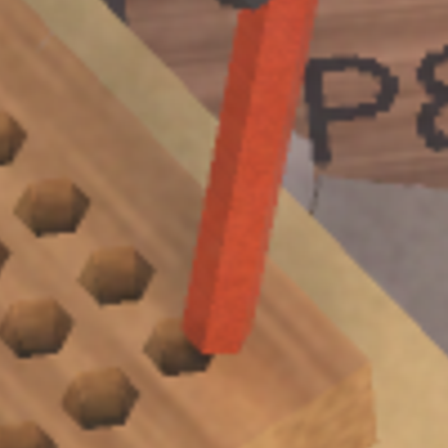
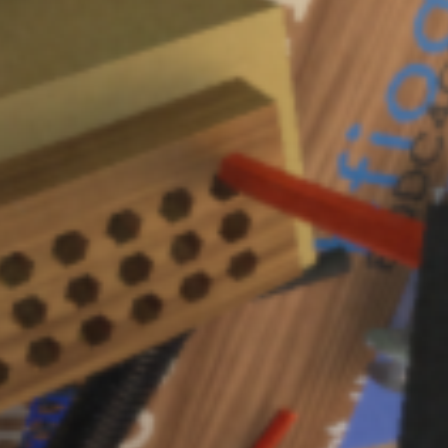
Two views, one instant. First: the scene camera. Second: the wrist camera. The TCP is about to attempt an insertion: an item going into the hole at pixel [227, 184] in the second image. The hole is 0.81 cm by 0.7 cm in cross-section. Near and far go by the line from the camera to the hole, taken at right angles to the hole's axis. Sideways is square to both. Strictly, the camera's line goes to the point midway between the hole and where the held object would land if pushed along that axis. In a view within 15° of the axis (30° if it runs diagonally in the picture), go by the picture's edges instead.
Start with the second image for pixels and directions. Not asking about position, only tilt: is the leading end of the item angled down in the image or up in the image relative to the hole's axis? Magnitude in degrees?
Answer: 9.3° down

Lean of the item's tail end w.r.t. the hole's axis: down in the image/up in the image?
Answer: up

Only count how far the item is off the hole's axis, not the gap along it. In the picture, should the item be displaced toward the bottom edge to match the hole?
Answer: Yes

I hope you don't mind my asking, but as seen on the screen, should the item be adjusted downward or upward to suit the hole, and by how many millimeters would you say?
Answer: Downward, 2.9 mm

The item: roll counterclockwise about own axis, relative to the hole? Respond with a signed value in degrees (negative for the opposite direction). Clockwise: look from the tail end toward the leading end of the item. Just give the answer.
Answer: 0.0

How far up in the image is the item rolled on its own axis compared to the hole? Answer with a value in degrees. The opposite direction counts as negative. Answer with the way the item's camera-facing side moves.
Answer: 0.0
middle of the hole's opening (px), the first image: x=182, y=345
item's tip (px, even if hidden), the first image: x=216, y=331
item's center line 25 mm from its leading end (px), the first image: x=246, y=175
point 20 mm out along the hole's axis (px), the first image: x=165, y=228
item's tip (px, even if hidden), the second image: x=232, y=169
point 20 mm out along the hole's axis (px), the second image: x=283, y=232
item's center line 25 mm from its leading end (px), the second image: x=310, y=202
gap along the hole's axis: 0.7 mm
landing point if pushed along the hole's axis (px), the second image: x=230, y=168
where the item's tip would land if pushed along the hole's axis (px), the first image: x=216, y=335

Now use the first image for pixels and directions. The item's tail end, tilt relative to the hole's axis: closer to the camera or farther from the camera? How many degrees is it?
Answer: 1.2° farther
